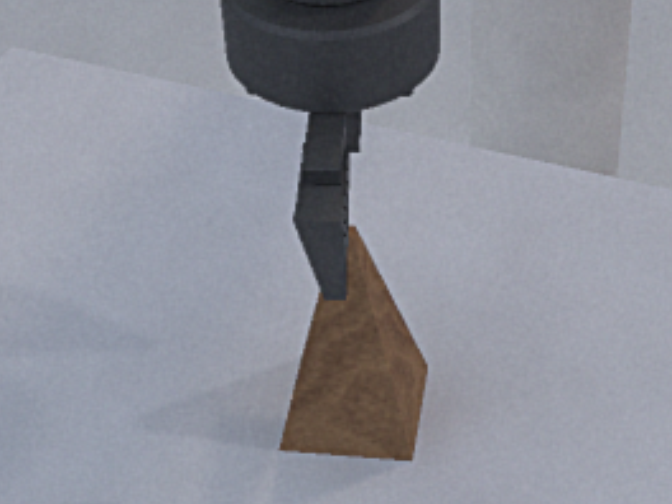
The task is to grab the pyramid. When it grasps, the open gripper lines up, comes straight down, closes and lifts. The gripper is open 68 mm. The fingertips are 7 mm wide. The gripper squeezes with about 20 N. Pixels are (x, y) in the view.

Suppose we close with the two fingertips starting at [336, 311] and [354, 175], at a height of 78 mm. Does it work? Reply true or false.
true
